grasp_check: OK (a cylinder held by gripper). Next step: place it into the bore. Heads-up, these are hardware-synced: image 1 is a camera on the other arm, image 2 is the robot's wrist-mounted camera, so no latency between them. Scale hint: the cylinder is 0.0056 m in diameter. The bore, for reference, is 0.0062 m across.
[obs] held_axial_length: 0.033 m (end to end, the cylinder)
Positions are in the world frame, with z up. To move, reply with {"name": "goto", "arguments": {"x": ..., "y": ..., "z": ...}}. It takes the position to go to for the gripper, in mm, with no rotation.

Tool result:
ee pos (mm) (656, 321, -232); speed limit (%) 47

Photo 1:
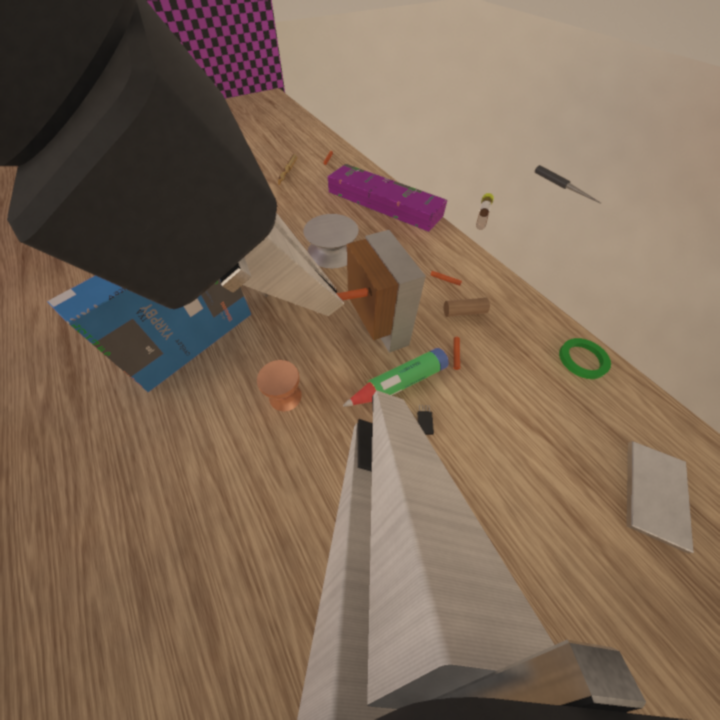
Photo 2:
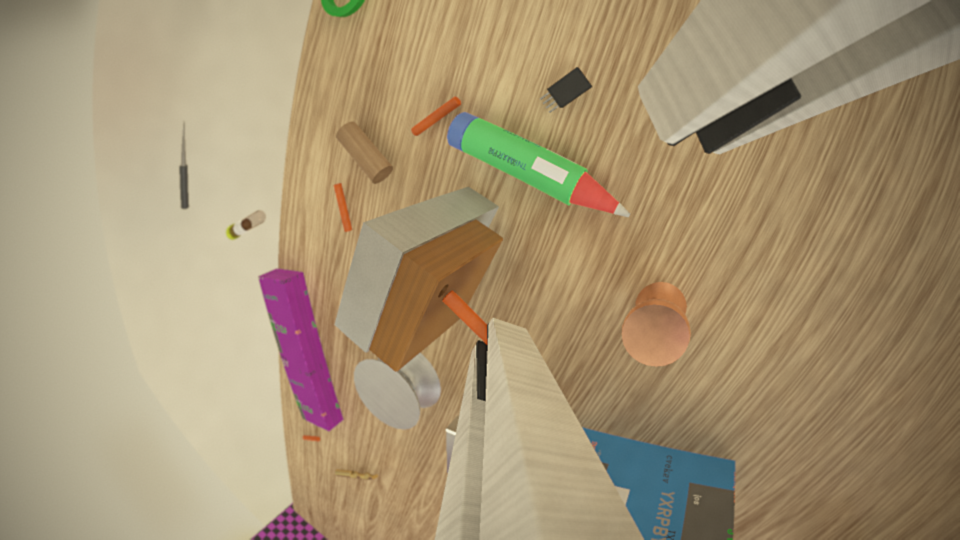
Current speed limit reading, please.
47%
